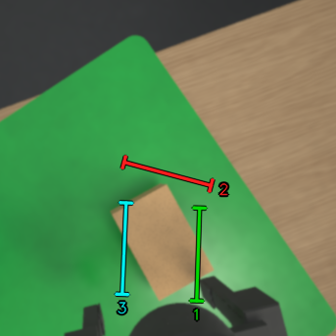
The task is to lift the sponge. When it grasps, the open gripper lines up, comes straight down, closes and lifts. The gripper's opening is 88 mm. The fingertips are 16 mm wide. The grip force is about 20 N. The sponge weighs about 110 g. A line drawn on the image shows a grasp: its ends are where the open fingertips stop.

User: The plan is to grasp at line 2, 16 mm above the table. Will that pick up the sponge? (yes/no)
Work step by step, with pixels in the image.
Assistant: Open fingertips: (124, 162) and (211, 185)
Way in: clear.
Between the pads: nothing. They close 3 mm to the side of it.
Answer: no
